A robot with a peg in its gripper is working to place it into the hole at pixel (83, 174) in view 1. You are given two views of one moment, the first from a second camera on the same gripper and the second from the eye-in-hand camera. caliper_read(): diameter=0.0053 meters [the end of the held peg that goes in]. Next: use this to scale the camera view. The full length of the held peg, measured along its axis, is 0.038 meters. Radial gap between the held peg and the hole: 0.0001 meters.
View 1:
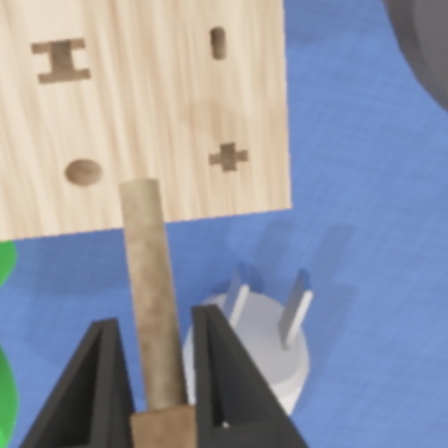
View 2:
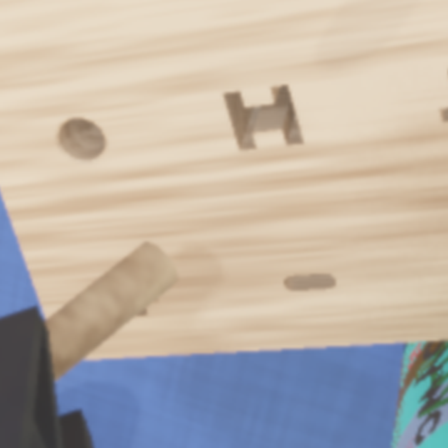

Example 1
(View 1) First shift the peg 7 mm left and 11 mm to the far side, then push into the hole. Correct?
Not yet. Swing the peg's tail end 5° left and 33° to the near side, pivoting on its tip. Then make that move, and guide it straight in.
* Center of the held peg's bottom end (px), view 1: (138, 183)
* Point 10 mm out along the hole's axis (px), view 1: (83, 225)
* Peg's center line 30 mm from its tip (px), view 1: (171, 427)
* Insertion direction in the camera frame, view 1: [-0.06, -0.61, 0.79]
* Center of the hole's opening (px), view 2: (81, 140)
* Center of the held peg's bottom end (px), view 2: (158, 263)
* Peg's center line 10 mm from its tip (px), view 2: (89, 319)
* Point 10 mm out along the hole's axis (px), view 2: (56, 188)
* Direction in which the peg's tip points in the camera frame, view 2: [0.75, -0.46, 0.48]
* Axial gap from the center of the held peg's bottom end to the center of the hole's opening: 13 mm
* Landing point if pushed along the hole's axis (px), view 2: (184, 196)
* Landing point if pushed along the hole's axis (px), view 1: (134, 116)
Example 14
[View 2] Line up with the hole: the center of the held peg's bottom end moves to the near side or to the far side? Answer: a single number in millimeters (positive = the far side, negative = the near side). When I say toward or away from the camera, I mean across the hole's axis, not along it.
-1
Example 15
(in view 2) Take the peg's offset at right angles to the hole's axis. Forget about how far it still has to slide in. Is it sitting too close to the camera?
No
